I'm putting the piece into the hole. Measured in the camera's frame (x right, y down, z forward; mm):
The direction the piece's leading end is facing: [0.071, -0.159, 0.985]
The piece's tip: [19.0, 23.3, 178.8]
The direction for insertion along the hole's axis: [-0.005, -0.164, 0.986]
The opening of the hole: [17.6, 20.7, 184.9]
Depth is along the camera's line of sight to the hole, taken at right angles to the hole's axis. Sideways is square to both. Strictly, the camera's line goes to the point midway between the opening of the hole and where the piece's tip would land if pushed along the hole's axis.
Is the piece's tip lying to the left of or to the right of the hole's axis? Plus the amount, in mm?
Right, 1 mm
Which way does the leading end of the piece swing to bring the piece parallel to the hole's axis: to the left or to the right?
Left
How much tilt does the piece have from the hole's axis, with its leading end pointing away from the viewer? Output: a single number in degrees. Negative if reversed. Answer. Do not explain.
2
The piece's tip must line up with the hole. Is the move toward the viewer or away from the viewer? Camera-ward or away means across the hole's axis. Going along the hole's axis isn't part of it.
Toward
